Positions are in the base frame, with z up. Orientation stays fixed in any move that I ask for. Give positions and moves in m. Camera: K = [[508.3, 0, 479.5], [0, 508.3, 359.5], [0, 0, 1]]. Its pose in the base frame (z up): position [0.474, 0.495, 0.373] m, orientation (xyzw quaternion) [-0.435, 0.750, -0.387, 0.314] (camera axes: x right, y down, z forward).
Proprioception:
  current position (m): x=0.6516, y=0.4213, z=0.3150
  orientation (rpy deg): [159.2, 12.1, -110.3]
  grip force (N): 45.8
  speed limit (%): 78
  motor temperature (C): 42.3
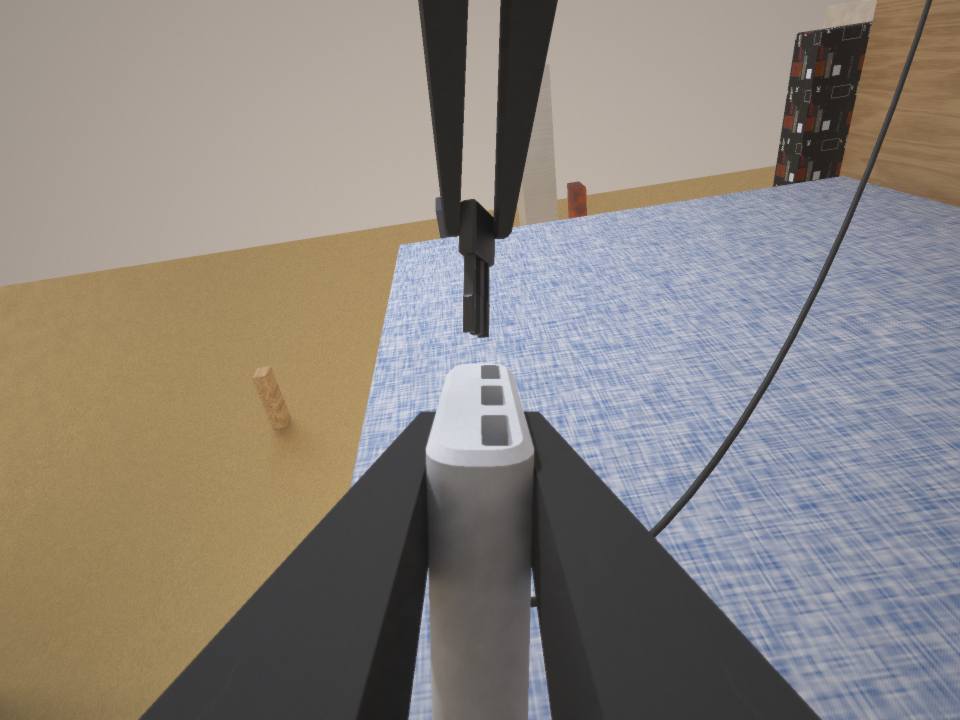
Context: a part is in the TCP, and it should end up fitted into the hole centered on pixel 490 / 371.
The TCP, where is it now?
x=0.6516, y=0.4213, z=0.3150
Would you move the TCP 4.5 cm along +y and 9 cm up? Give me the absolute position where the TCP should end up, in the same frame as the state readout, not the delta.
x=0.6516, y=0.4663, z=0.4050
